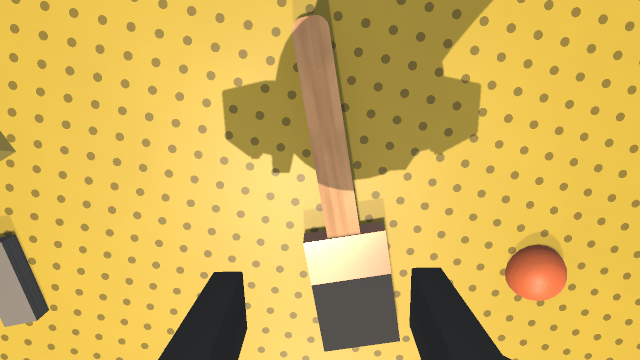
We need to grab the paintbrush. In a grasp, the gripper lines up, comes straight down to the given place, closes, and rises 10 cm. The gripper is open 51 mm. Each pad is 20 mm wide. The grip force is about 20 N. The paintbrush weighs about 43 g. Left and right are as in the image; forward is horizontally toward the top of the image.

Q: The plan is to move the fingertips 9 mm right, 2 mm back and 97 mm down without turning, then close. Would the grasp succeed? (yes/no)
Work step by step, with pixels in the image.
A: Open fingertips: [294, 204] and [388, 202]
Their height above the table: 7 mm
Way in: clear.
The fingers overlap it by 5 mm from their tips.
Width at the pads: 20 mm
Once gripped, the pads press on it head-on.
Weight: about 43 g
Center of mass: [342, 228], 15 mm horizontally from the middle of where it's gripped
The pads can hold that.
Answer: yes

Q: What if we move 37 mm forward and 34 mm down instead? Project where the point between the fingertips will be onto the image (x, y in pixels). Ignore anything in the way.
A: [326, 158]

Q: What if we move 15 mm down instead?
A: [327, 276]
